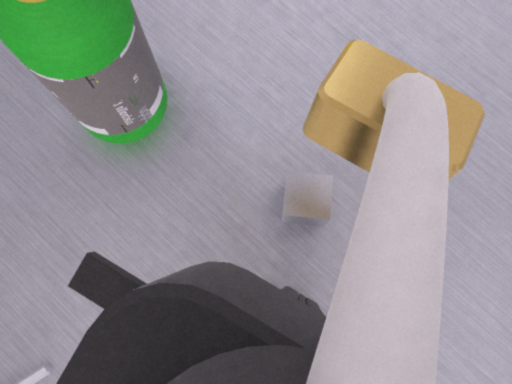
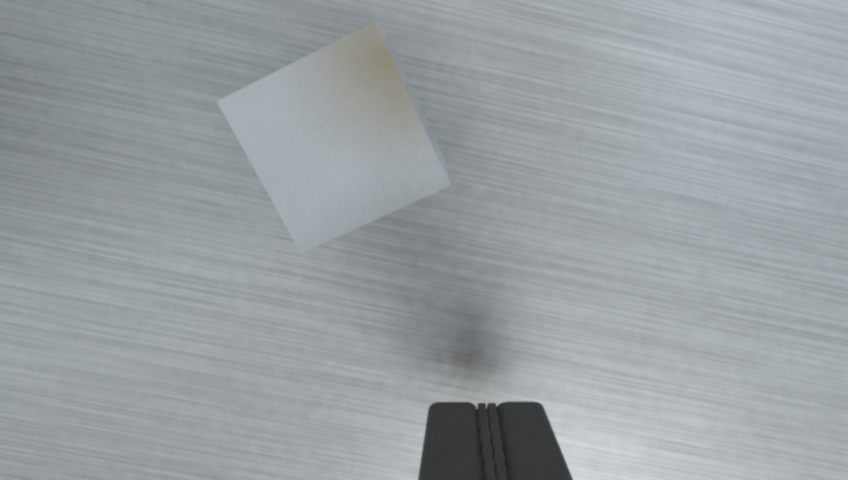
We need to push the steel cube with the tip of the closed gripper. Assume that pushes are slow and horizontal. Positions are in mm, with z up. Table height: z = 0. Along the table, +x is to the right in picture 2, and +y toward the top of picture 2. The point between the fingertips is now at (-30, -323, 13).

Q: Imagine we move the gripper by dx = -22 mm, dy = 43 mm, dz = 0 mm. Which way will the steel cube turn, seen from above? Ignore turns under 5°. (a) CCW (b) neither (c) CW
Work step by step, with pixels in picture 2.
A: The push goes from (484, 440) to (346, 198).
In picture 2, it goes mostly up.
The center of mass is at (347, 134).
The push's line passes left of the center of mass.
Pushing up, left of the center of mass, turns it clockwise.
Answer: c

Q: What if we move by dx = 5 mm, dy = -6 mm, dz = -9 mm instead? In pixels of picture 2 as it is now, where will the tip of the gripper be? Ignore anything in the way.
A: (504, 438)
